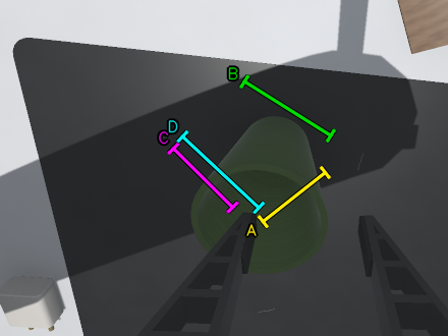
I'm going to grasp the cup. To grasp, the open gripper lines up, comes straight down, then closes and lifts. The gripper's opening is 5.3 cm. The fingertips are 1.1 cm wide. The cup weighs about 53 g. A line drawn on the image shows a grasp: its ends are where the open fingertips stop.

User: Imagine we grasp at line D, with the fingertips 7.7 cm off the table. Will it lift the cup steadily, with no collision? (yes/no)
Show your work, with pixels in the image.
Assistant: Open fingertips: (182, 136) and (258, 207)
Way in: clear.
The fingers overlap it by 0.7 cm from their tips.
Width at the pads: 0.4 cm
Once gripped, the pads press on it about 5° from head-on.
Weight: about 53 g
Center of mass: (269, 176), 3.2 cm horizontally from the middle of where it's gripped
The pads can hold that.
Answer: yes
